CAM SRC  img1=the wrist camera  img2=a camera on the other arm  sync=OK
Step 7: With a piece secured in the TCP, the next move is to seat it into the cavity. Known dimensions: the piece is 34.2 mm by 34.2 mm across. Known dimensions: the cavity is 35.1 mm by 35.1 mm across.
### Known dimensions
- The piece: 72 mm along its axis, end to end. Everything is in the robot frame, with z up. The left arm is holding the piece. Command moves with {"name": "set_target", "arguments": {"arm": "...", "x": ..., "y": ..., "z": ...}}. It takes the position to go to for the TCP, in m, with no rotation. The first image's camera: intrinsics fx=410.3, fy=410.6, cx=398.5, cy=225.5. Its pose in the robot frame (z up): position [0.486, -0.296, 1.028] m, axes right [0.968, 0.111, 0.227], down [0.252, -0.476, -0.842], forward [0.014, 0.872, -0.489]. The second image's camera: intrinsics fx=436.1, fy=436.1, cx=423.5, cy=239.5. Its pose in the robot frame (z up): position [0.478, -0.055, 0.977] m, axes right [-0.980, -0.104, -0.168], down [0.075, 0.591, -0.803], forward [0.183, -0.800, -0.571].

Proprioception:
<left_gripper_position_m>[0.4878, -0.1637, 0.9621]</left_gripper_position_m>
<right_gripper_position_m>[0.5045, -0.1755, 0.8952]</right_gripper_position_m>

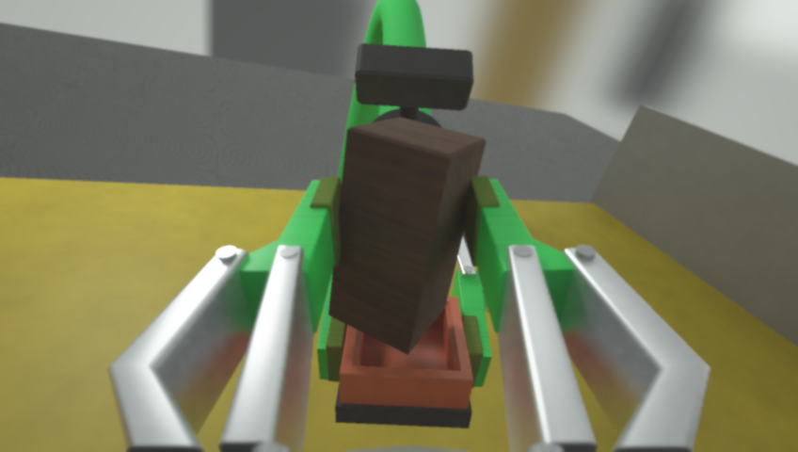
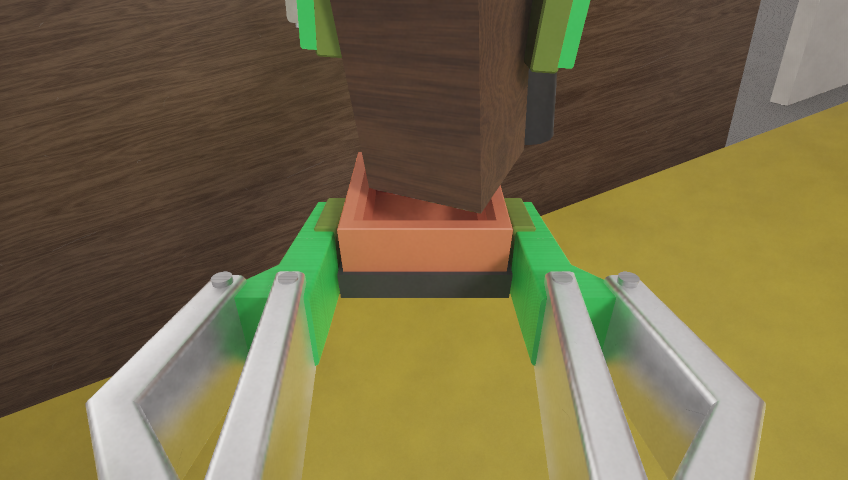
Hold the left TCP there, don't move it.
{"name": "set_target", "arguments": {"arm": "left", "x": 0.4878, "y": -0.1637, "z": 0.9621}}
